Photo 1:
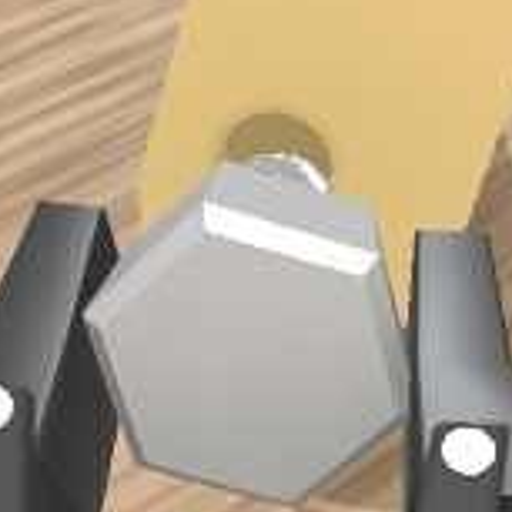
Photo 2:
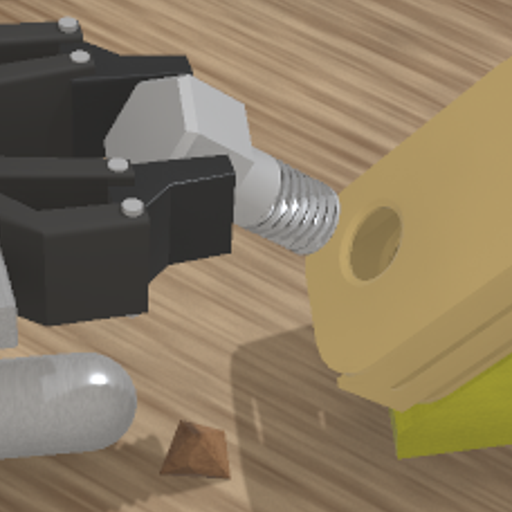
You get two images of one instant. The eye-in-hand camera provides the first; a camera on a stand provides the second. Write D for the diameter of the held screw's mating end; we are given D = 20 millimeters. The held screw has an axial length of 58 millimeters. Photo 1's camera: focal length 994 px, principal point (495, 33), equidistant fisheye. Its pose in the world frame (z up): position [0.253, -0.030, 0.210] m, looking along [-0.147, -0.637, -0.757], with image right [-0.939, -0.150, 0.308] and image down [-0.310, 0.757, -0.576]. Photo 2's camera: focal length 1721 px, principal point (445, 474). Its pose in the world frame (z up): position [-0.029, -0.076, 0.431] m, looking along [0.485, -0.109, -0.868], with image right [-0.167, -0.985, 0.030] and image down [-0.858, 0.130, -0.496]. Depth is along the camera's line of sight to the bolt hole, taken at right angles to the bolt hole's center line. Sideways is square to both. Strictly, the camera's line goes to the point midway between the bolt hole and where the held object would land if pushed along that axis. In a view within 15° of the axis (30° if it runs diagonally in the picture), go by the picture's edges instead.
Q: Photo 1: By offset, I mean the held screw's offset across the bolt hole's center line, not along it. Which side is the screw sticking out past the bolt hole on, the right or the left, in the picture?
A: right
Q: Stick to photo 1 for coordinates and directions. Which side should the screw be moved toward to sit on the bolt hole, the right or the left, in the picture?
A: left
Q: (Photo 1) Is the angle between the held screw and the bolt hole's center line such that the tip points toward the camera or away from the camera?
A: away
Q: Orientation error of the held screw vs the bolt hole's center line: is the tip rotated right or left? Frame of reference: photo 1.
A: left
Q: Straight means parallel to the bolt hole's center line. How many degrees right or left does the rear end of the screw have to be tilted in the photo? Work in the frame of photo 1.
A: 2° left.
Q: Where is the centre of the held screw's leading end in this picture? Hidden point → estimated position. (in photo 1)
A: (277, 212)
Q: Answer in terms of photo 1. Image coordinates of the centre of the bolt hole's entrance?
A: (272, 172)
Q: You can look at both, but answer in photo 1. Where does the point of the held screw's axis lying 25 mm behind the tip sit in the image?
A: (268, 265)
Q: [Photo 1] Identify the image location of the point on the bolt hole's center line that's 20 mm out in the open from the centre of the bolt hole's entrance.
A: (258, 207)
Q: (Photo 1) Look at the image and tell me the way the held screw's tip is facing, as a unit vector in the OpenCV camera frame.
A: [-0.16, -0.11, 0.98]
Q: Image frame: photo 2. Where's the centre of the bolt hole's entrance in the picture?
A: (371, 242)
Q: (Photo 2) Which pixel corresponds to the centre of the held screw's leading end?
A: (314, 220)
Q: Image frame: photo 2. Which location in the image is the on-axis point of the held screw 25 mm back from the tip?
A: (245, 186)
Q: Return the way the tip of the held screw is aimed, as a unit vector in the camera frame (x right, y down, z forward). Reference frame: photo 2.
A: [0.64, 0.24, 0.73]
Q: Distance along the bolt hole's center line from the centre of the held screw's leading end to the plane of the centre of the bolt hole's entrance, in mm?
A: 22 mm
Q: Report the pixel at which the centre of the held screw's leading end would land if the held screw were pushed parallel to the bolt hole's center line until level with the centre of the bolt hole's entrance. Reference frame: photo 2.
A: (375, 249)
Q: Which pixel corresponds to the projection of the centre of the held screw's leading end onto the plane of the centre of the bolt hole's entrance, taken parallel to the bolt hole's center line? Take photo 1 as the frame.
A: (290, 172)
